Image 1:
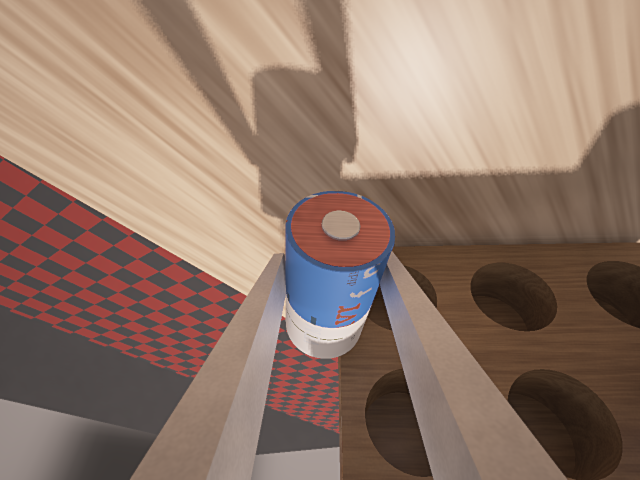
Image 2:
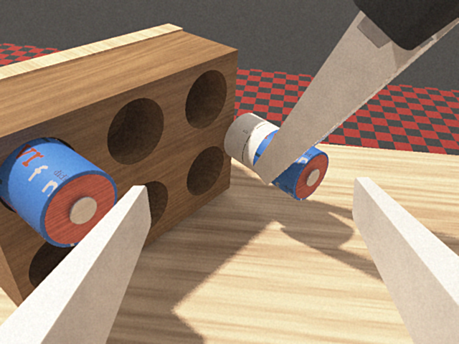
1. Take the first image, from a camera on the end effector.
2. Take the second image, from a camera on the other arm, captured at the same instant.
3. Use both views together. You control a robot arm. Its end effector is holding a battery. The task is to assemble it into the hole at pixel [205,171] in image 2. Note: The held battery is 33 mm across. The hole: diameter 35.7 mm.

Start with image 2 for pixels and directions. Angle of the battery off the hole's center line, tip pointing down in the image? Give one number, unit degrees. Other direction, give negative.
-5

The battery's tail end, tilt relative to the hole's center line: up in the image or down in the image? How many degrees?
down, 5 deg

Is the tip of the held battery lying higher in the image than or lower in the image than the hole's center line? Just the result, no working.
higher

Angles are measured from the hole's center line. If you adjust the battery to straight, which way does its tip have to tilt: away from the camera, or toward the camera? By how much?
Toward the camera, 5 degrees

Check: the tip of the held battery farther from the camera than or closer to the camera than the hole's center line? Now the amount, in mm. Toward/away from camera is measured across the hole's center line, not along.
farther, 16.1 mm

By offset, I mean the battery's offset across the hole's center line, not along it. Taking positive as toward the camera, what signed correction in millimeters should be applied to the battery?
+16.1 mm
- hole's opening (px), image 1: [396, 295]
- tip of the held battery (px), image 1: [323, 321]
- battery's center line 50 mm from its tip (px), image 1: [336, 249]
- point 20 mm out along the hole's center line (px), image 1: [402, 270]
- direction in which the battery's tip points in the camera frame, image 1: [-0.06, 0.65, 0.76]
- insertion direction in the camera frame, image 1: [0.06, 0.65, 0.76]
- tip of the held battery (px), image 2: [241, 135]
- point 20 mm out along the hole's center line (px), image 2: [229, 184]
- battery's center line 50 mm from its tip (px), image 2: [297, 168]
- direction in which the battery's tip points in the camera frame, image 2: [-0.67, -0.46, 0.58]
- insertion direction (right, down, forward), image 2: [-0.76, -0.41, 0.50]
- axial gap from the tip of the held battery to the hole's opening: 2.0 mm
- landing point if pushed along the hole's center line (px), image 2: [239, 134]
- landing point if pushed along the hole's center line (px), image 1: [323, 323]
